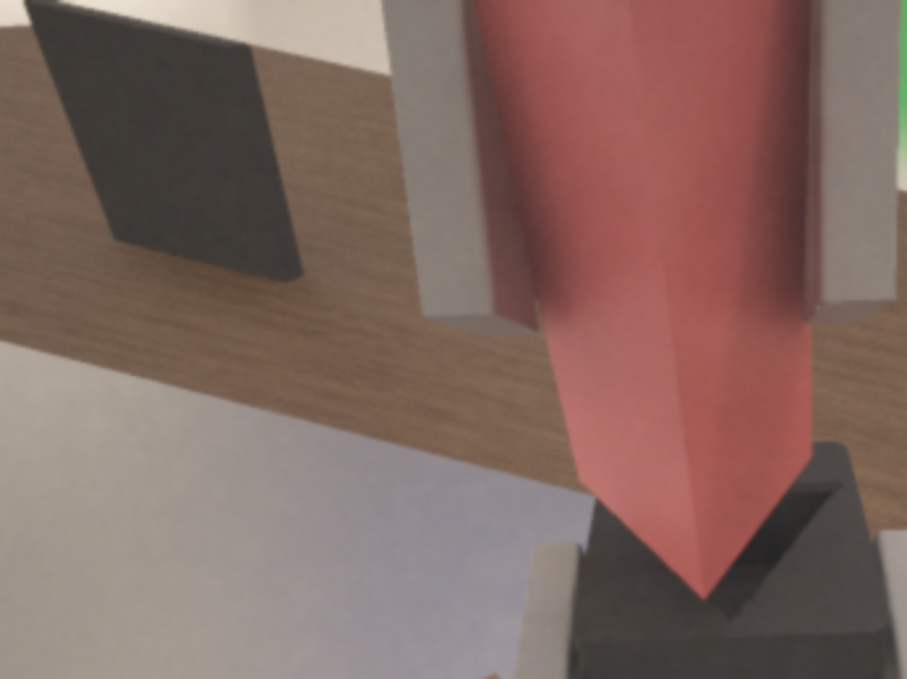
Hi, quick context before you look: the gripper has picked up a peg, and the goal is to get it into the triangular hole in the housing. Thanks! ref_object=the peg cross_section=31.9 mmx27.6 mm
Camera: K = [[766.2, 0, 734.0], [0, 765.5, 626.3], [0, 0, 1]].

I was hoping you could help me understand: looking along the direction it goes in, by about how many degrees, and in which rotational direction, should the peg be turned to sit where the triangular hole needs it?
2.6° clockwise
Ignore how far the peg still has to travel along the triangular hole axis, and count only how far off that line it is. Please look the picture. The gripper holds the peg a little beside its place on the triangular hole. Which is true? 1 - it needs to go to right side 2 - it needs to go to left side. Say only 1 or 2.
1
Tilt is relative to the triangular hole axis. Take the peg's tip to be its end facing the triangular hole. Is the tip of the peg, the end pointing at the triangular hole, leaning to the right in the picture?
Yes
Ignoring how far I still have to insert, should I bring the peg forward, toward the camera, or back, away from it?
I should bring it back.
